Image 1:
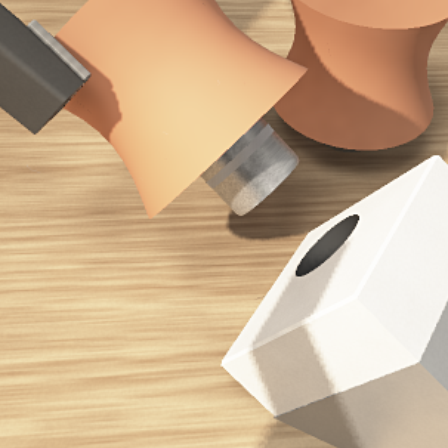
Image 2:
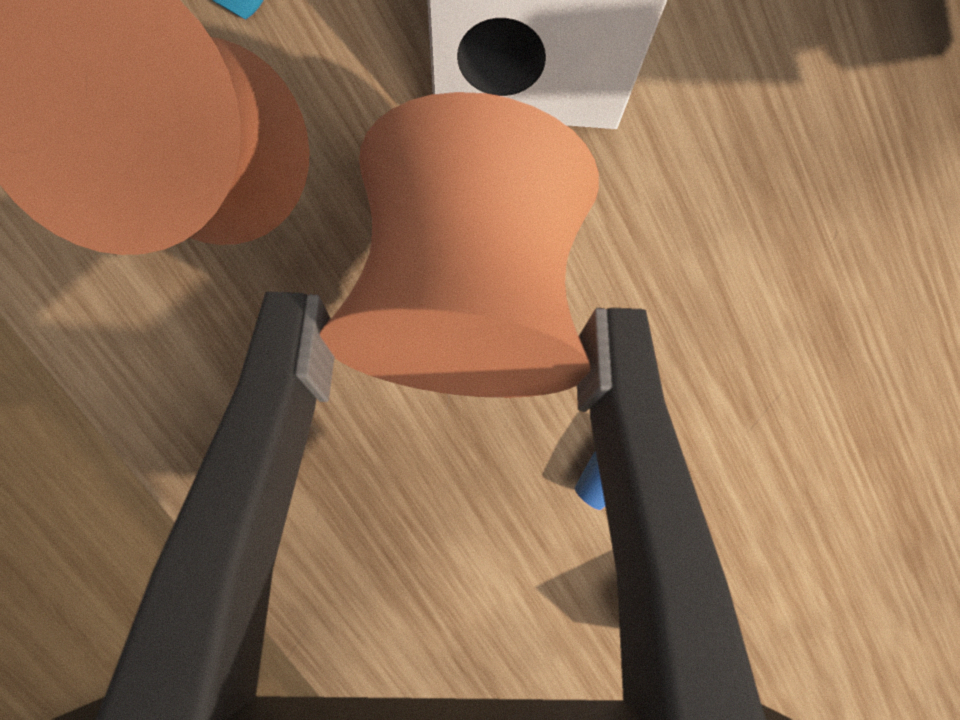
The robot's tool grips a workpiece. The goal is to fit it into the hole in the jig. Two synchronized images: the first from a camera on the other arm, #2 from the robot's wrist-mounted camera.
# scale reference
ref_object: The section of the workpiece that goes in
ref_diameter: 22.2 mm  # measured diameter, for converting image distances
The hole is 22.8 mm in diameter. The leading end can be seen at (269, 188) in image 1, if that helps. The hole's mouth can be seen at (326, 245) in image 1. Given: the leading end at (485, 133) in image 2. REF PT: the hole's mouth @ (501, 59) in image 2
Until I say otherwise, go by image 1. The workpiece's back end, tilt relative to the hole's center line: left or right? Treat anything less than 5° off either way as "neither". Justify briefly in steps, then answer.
Leading end at (269, 188)
50 mm back along its center line: (135, 45)
If it were straight, that would be at (132, 46)
The difference has a component of 3.4 px right
At about 3.96 px/mm, that's 3.4 / 3.96 = 0.9 mm
Its back end leans asin(0.9 / 50) = 1° that way, so its leading end points left
Final answer: neither

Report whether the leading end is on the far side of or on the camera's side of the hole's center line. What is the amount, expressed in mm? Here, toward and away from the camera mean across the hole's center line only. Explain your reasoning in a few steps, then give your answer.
Image 1: leading end at (269, 188), hole at (326, 245)
Image 2: leading end at (485, 133), hole at (501, 59)
Let g be the gap along the axis, d the offset away from image 1's camera, and s the offset to the right in image 1
s ≈ -0.3 mm
In image 1 it looks 21.1 mm out along the axis: 0.97 g + 0.24 d = 21.1
In image 2 it looks -2.9 mm across the axis (right is positive): -0.71 d - 0.7 s = -2.9
Solving: g = 20.7 mm, d = 4.4 mm
Final answer: 4.4 mm to the far side

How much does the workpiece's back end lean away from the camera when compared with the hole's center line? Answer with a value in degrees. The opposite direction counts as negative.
3
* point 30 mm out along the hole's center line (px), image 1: (247, 163)
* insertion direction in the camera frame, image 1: [0.69, 0.70, 0.20]
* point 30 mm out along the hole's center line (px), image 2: (495, 155)
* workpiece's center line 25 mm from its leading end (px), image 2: (473, 220)
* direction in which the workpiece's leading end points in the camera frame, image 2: [0.11, -0.95, 0.30]
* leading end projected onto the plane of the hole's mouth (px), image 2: (489, 70)
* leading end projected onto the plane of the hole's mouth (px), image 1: (323, 243)
